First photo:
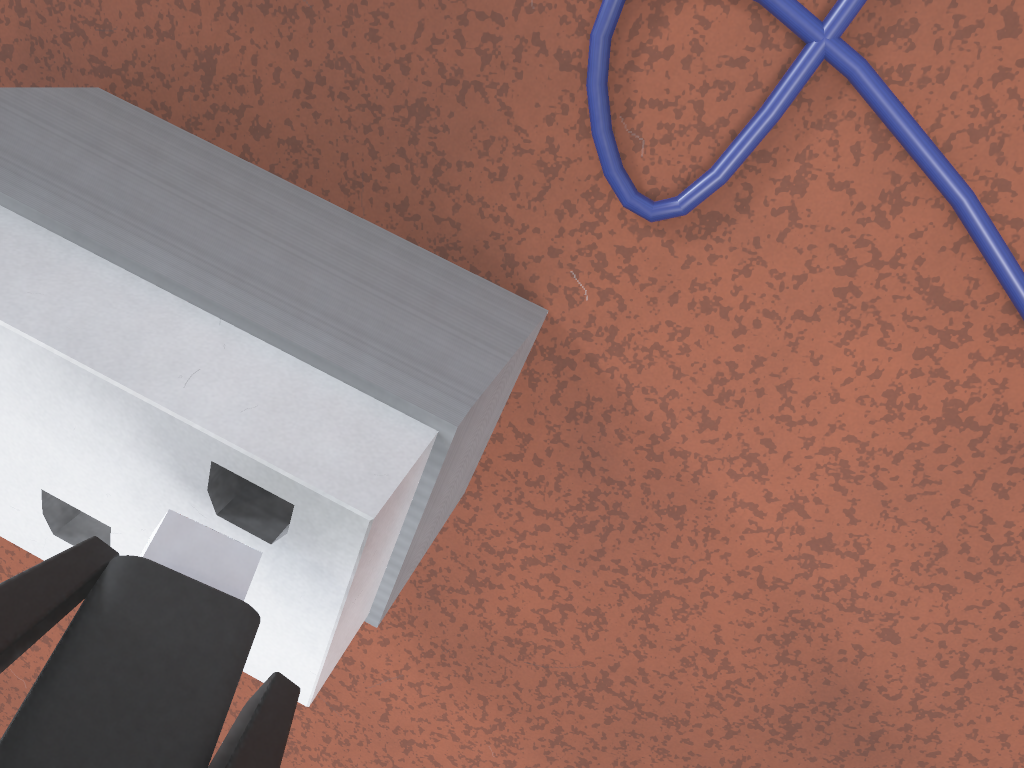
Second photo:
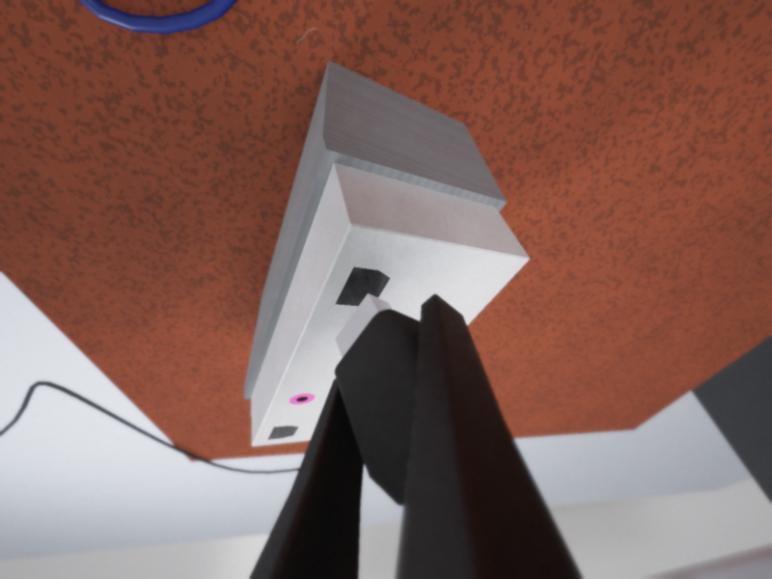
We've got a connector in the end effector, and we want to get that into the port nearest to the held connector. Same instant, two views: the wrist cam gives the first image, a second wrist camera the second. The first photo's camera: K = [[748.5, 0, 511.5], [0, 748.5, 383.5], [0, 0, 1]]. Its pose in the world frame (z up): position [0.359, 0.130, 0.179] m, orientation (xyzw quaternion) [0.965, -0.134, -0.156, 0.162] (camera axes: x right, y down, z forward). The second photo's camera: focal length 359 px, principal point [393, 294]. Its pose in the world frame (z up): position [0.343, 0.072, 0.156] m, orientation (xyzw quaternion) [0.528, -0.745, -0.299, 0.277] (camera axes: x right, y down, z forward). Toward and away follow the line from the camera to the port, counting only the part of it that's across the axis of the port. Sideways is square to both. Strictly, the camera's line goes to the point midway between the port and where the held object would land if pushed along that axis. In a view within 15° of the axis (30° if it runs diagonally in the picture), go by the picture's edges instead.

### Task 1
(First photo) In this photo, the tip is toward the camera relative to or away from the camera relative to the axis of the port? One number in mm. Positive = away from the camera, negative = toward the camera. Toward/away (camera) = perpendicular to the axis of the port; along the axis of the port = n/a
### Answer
-1
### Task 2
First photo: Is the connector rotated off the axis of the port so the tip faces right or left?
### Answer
Left
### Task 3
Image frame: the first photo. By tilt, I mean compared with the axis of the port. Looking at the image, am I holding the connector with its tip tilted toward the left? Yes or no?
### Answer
Yes
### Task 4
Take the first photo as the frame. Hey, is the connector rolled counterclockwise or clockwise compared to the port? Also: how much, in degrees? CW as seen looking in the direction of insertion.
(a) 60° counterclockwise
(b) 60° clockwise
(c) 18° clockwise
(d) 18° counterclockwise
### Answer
c
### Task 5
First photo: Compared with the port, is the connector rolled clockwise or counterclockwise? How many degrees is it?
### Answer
Clockwise, 18°
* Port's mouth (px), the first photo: [248, 506]
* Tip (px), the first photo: [202, 549]
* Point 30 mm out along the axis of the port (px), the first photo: [100, 658]
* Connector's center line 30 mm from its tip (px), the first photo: [102, 760]
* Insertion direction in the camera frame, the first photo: [0.32, -0.49, 0.81]
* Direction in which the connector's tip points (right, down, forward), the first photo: [0.04, -0.60, 0.80]
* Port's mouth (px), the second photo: [363, 288]
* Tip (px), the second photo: [368, 322]
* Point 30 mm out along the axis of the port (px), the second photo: [392, 395]
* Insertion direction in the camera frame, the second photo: [-0.25, -0.76, 0.60]
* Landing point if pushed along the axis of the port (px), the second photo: [359, 288]
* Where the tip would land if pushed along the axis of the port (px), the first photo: [249, 501]
